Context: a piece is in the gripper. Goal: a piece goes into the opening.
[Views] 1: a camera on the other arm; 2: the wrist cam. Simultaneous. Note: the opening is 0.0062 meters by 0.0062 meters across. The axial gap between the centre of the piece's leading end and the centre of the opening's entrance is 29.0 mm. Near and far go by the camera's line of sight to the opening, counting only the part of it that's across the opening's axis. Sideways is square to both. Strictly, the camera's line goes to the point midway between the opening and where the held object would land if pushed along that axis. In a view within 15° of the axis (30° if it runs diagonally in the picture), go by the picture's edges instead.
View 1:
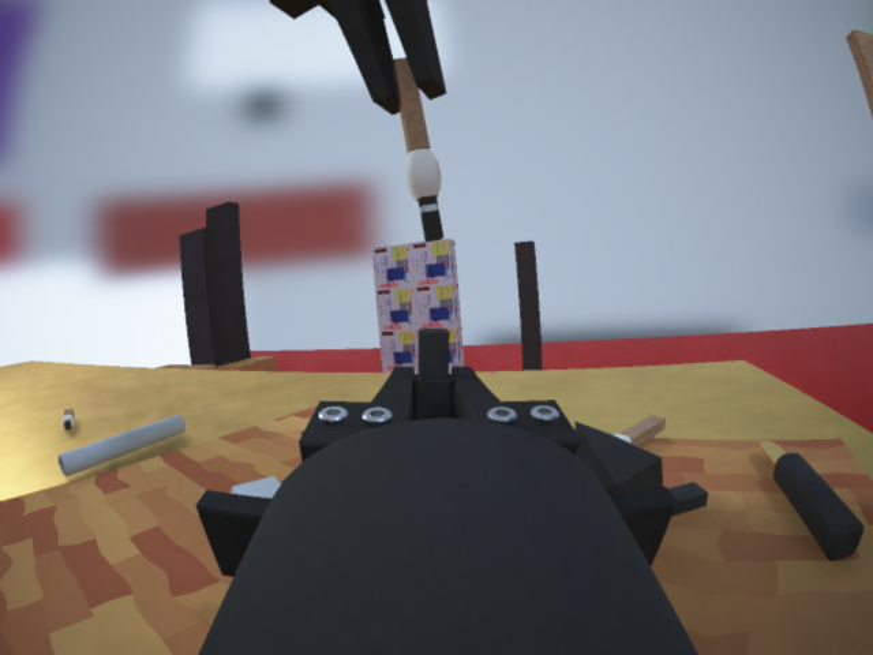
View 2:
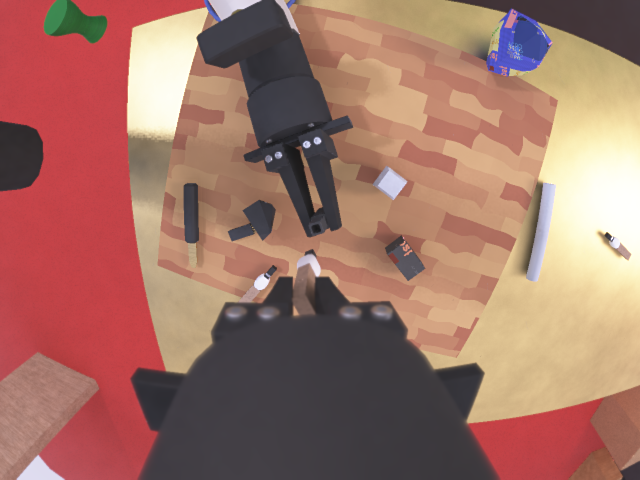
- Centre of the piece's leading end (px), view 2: (310, 254)
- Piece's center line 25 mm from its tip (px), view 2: (308, 269)
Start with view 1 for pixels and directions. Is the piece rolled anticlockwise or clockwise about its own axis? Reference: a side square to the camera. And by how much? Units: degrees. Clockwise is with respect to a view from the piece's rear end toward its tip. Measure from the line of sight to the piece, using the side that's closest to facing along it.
Can't tell exactly from this view: somewhere between 23 degrees clockwise and 13 degrees anticlockwise. A closer look or another angle would help.
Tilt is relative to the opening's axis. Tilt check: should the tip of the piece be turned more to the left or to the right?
left
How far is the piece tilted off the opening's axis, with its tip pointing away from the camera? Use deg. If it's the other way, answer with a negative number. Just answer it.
0
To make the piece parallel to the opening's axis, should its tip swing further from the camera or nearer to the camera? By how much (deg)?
0 degrees
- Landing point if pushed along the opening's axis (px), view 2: (319, 239)
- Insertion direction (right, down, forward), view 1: [0.00, 1.00, 0.07]
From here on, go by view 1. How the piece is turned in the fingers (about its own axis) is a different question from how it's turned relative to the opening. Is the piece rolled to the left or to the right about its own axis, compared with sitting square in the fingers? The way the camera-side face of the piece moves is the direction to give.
Right
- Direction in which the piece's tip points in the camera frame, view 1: [0.17, 0.98, 0.06]
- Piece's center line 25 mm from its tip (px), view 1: (421, 168)
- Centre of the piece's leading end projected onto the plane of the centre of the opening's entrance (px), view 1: (434, 327)
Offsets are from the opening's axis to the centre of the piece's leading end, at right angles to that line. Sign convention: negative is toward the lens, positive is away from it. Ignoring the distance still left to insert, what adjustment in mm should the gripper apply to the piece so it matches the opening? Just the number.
-8.0
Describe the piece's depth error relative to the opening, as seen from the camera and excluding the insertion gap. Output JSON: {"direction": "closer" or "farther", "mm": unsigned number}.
{"direction": "farther", "mm": 8.0}
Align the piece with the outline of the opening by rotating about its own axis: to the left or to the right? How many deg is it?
Hard to tell from this view: probably between 31 degrees left and 2 degrees left. A closer look or another angle would help.
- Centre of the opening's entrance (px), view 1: (433, 329)
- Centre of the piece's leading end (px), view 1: (434, 239)
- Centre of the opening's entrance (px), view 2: (316, 228)
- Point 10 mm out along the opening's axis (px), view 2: (313, 233)
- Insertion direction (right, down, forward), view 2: [0.21, -0.31, 0.93]
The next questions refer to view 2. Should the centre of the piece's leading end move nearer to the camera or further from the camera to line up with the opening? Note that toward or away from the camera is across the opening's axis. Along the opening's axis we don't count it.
Nearer
